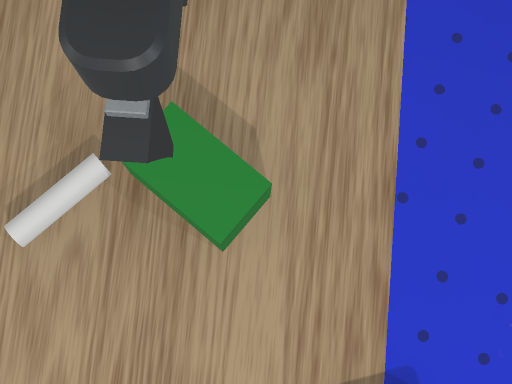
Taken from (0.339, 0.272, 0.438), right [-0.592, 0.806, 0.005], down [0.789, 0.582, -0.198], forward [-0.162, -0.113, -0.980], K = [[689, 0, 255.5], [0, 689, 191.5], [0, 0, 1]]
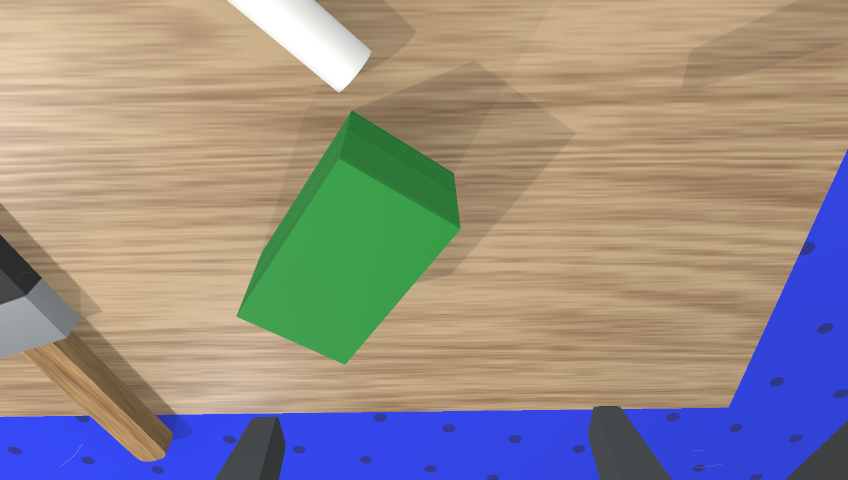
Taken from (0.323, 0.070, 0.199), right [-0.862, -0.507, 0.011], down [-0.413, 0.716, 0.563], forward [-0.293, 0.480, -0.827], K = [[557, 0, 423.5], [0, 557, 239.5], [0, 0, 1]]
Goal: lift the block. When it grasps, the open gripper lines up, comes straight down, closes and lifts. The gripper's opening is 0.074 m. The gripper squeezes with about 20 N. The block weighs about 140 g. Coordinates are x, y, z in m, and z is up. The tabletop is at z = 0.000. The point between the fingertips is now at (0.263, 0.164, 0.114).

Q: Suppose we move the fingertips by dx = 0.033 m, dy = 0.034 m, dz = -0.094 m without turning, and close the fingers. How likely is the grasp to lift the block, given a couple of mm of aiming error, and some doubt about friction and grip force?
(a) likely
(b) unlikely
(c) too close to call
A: b

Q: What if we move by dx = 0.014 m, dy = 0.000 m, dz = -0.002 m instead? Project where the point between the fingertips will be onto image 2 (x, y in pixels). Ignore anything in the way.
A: (385, 399)
